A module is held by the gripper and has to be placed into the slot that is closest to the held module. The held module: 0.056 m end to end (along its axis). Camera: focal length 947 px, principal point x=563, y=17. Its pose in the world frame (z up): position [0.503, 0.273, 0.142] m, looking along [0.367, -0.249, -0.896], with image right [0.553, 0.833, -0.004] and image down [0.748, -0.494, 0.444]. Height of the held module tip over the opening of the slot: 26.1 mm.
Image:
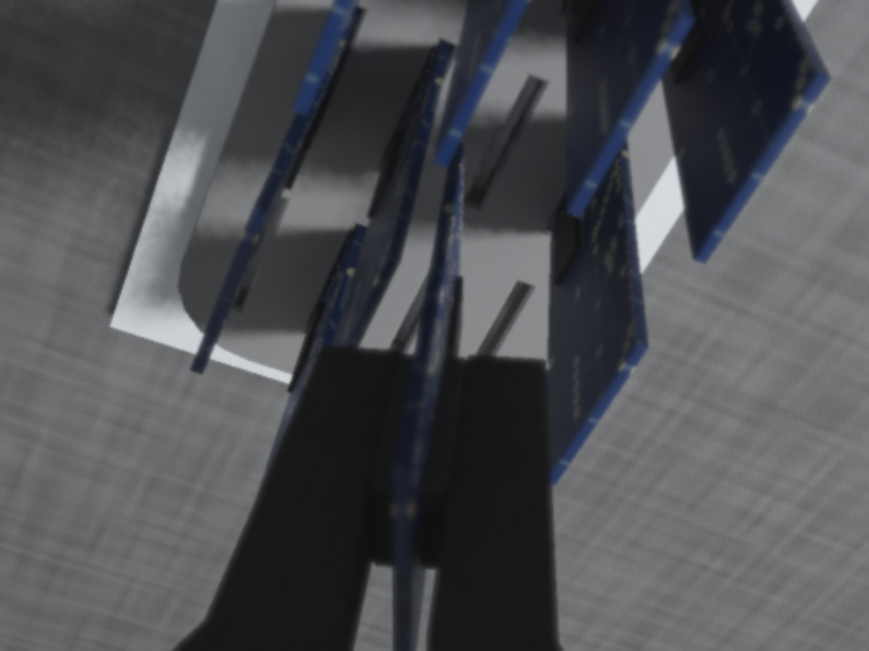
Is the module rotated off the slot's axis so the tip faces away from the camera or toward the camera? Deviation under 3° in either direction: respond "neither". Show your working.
If it were straight, the module would be seen about 39° from end-on
It's seen about 33° from end-on
Its tail end leans 39 - 33 = 6° toward the camera, so its tip points away from the camera
Answer: Away
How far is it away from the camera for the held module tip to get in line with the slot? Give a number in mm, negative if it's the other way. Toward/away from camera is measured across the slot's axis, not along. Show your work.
Tip at x=456, y=225, slot at x=503, y=144
Gap along the axis ≈ 26.1 mm
Pushed straight in, it lands at x=472, y=124
Its miss has a component of 16.2 px toward the camera
Scale that way ≈ 5.05 px/mm
Offset = 16.2 / 5.05 = 3.2 mm
Answer: 3.2
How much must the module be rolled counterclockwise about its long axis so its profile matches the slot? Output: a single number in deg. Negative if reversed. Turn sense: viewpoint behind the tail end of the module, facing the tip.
-21
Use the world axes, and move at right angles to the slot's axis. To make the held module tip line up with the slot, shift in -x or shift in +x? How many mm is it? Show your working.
Move right ≈ 5.4 mm, along [0.67, 0.74, 0.00]
Move away from the camera ≈ 3.2 mm, along [0.74, -0.67, 0.00]
x: 5.4 × 0.67 + 3.2 × 0.74 = 6.0 mm
Answer: +x, 6.0 mm
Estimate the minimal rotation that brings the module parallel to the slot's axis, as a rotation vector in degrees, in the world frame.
[4, 4, 0]
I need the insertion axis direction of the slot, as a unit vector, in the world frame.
[0.00, 0.00, -1.00]
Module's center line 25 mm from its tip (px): x=438, y=346
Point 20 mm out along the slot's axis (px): x=494, y=220
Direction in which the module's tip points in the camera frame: [-0.02, -0.35, 0.94]
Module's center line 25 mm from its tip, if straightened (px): x=433, y=363
